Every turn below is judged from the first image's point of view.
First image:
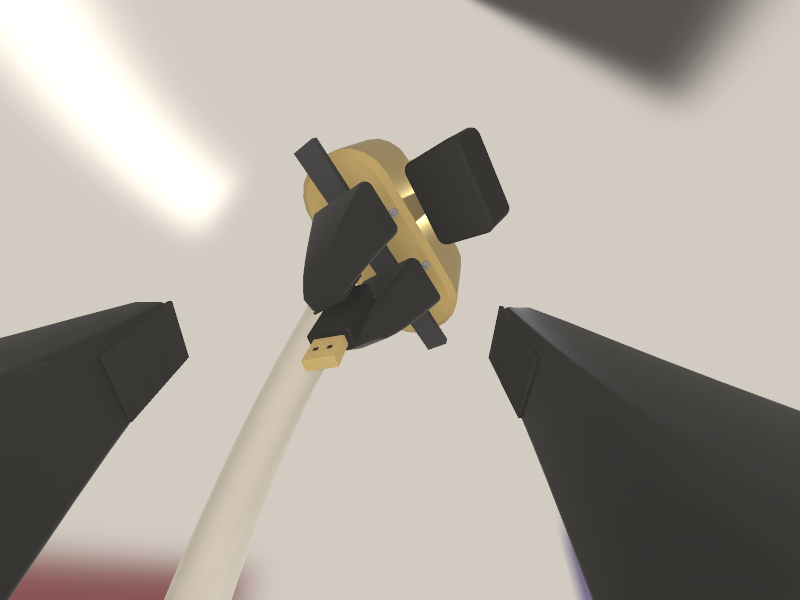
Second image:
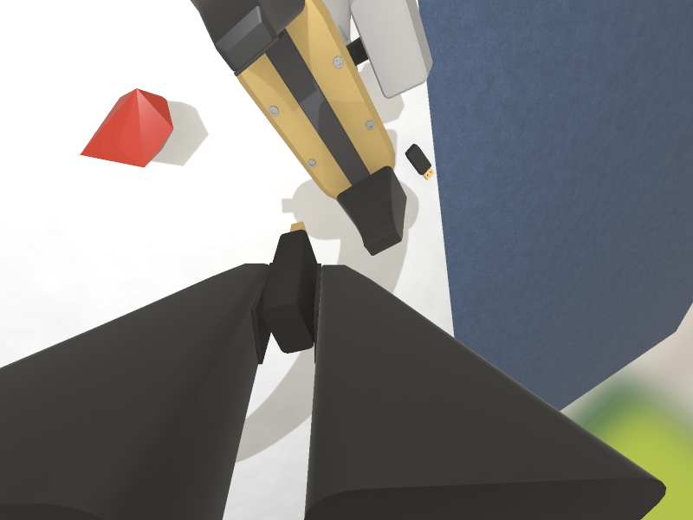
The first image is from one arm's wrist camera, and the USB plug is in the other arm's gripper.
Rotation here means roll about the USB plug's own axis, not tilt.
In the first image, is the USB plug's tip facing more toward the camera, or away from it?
toward

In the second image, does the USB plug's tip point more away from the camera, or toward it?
away

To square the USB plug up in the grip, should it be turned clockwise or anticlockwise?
anticlockwise
